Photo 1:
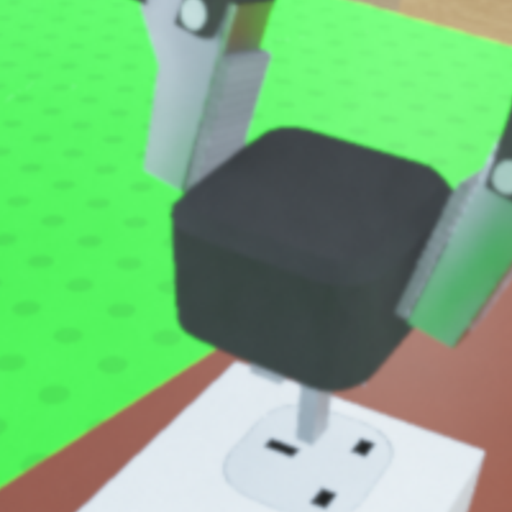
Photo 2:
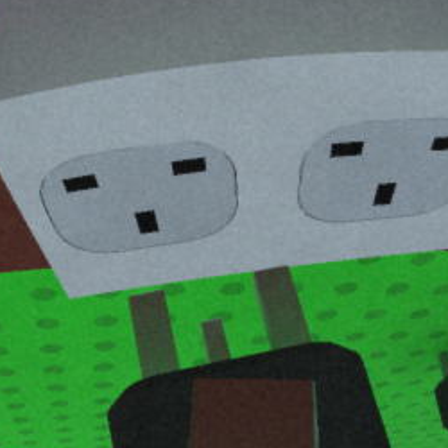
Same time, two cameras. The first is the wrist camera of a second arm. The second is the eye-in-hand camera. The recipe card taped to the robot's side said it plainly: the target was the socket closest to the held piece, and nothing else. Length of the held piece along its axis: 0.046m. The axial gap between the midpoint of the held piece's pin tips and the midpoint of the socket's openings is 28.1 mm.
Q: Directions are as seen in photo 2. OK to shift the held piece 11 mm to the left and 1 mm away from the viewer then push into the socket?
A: No. Tilt the held piece's back end 5 degrees to the left, pivoting on its tip. Turn it 3 degrees anticlockwise, as seen from its back end. Then make that move, and slide it straight in.
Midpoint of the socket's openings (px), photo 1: (308, 458)
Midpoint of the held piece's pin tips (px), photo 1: (299, 388)
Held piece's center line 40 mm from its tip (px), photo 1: (312, 218)
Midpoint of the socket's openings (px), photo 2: (141, 202)
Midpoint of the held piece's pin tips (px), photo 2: (210, 309)
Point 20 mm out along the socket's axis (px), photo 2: (147, 283)
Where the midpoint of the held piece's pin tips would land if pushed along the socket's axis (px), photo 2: (195, 192)
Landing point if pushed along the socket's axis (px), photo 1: (289, 485)
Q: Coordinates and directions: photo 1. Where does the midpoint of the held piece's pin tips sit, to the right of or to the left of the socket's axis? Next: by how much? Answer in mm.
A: Left, 4 mm
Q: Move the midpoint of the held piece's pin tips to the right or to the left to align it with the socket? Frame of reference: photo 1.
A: Right
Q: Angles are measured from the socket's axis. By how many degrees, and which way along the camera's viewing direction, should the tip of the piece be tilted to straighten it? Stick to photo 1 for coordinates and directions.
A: 5° toward the camera
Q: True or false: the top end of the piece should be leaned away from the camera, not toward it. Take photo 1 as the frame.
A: True
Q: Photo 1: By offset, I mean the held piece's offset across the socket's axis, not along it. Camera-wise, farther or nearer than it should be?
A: Nearer
